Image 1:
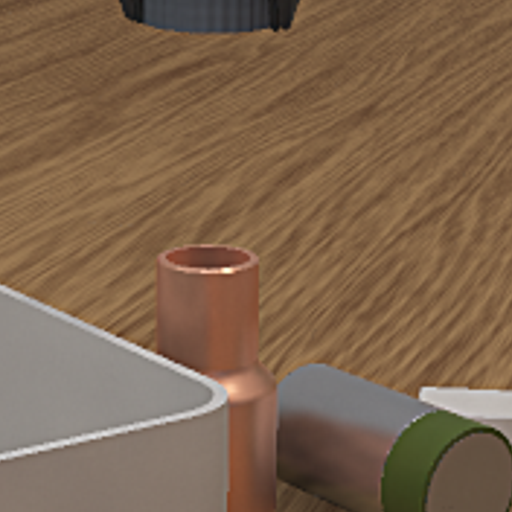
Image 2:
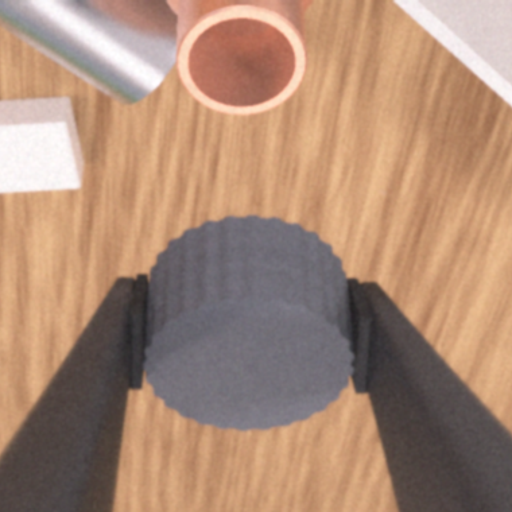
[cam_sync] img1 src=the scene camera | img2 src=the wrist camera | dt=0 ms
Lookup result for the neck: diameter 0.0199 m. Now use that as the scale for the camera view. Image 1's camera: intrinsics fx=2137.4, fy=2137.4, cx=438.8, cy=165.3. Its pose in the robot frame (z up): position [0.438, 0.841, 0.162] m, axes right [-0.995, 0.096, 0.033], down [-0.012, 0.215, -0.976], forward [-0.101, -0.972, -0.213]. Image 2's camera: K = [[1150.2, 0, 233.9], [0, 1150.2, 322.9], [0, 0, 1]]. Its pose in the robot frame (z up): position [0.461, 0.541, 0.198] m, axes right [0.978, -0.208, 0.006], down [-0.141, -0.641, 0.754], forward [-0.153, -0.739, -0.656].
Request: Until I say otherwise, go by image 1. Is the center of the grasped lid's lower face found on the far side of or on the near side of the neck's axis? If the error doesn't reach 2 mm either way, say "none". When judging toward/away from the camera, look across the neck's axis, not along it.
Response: none
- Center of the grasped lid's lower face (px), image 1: (209, 23)
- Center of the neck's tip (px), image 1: (208, 257)
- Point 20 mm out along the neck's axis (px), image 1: (209, 156)
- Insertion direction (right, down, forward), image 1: [-0.03, 0.98, 0.21]
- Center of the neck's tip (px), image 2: (241, 63)
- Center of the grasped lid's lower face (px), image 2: (247, 287)
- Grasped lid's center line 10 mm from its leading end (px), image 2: (248, 348)
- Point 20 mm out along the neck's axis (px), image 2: (243, 151)
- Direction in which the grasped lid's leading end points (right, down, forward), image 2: [0.00, -0.75, 0.66]
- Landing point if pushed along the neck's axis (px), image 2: (243, 64)
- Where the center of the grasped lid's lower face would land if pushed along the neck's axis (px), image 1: (206, 257)
